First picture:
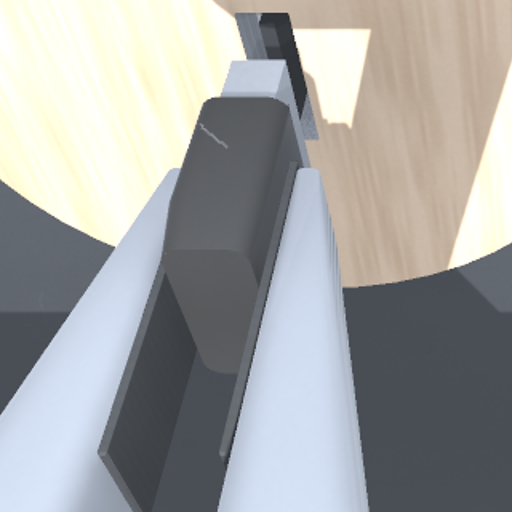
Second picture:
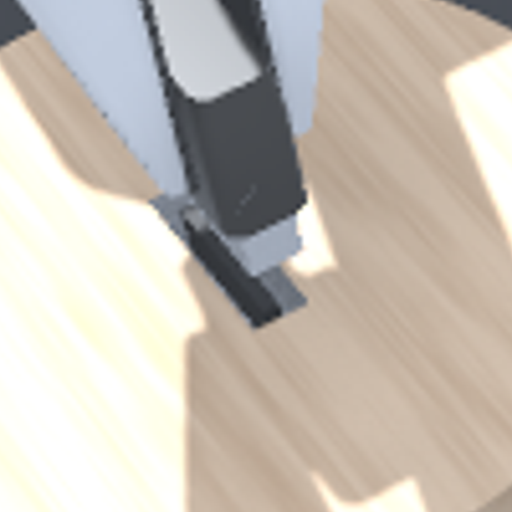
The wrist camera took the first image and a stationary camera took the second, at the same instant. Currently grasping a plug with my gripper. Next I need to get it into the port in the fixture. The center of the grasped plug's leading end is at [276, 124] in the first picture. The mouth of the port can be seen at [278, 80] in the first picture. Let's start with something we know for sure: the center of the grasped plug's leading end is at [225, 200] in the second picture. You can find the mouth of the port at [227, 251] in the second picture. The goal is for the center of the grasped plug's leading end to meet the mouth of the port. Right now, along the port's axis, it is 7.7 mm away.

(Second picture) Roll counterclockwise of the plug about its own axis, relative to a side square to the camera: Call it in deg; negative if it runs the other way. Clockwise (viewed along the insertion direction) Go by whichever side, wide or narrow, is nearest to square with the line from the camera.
18
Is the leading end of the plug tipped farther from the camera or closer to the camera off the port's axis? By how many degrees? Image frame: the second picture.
0°
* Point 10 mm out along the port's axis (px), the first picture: [263, 137]
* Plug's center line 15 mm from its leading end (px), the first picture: [250, 221]
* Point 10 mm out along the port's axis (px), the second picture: [212, 189]
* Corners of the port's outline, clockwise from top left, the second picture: [147, 201], [202, 173], [309, 302], [253, 331]
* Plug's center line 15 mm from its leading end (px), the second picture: [201, 103]
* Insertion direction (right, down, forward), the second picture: [0.00, 0.66, 0.75]
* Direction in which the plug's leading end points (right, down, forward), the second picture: [0.00, 0.66, 0.75]
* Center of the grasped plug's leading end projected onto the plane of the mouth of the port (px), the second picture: [237, 247]
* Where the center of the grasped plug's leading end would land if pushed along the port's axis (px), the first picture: [287, 81]
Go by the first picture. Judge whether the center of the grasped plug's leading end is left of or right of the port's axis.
Right
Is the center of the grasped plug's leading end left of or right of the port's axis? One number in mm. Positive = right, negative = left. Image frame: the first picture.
1
